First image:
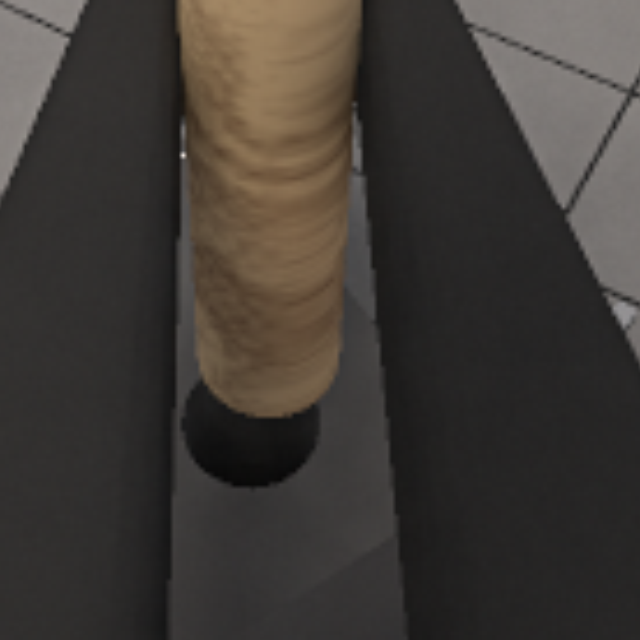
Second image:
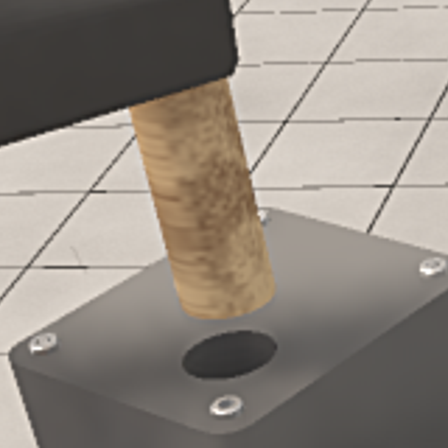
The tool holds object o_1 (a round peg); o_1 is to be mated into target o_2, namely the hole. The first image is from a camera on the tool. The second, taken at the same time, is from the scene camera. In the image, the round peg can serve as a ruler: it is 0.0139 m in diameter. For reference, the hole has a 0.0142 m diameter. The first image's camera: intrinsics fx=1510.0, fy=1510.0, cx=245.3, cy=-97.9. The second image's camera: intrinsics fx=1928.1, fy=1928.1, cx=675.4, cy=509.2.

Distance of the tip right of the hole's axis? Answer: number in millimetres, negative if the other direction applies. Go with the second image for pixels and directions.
+1.9
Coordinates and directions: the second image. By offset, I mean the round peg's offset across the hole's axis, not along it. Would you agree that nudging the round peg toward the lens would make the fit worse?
Yes
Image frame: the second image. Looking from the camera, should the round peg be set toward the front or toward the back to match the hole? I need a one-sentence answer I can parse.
It should be set toward the back.
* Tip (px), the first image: (268, 351)
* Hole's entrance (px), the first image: (250, 421)
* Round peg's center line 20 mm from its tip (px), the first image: (269, 231)
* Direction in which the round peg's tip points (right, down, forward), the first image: [0.01, 0.73, 0.68]
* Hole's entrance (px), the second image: (229, 354)
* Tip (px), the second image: (228, 295)
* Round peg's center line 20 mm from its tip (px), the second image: (197, 170)
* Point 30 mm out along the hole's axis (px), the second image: (183, 171)
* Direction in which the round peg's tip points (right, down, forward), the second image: [0.08, 0.81, 0.58]
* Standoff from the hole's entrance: 10.4 mm
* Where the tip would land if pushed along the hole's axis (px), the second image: (243, 356)
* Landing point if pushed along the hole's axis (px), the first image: (268, 405)
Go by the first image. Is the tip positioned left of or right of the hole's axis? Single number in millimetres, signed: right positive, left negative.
+1.8
